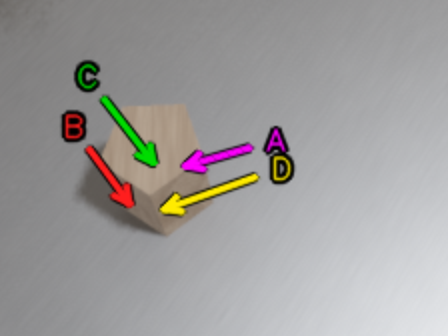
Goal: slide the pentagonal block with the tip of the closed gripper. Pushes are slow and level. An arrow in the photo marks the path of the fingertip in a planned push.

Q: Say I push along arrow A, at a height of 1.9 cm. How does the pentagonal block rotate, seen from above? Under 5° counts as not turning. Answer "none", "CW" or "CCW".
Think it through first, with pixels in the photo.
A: The push goes from (249, 148) to (186, 165).
In the photo, it goes mostly left.
The center of mass is at (160, 168). Projected to the push's height, it's at (161, 172).
The push's line passes through the center of mass.
Pushing left, through the center of mass, slides it with almost no turn.
Answer: none
